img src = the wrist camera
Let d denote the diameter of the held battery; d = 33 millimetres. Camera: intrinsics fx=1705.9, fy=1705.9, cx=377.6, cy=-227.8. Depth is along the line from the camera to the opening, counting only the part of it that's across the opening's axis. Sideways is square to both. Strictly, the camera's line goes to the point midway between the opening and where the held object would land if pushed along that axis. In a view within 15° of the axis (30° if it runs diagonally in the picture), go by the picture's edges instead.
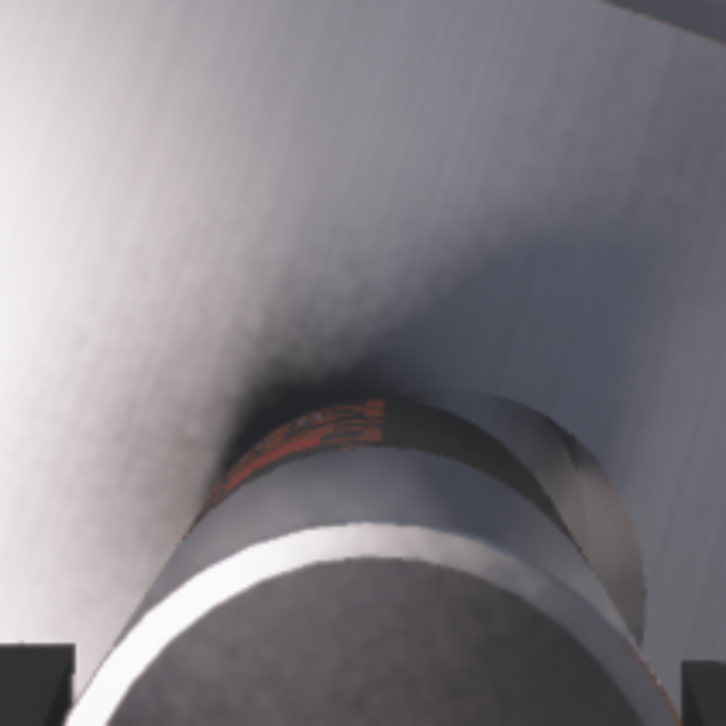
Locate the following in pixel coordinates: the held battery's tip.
x=378, y=613
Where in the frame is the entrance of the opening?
x=447, y=602
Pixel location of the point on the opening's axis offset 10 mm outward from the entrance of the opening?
x=468, y=641
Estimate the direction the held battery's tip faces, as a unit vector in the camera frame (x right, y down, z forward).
[0.01, 0.26, 0.97]
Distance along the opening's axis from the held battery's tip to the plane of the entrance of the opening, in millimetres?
5.0 mm
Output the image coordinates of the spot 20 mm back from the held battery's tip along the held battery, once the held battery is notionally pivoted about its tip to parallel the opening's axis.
x=415, y=703
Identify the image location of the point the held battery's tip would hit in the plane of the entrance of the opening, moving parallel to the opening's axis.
x=371, y=595
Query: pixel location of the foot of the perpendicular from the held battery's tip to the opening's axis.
x=457, y=621
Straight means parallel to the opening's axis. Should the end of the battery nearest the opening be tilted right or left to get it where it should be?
left
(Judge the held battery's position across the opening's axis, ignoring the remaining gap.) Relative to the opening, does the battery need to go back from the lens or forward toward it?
Back from the lens, 3.6 mm.
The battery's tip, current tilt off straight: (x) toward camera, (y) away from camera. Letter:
y
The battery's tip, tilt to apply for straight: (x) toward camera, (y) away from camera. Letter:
x
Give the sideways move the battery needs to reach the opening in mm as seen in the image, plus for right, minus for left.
+5.4 mm
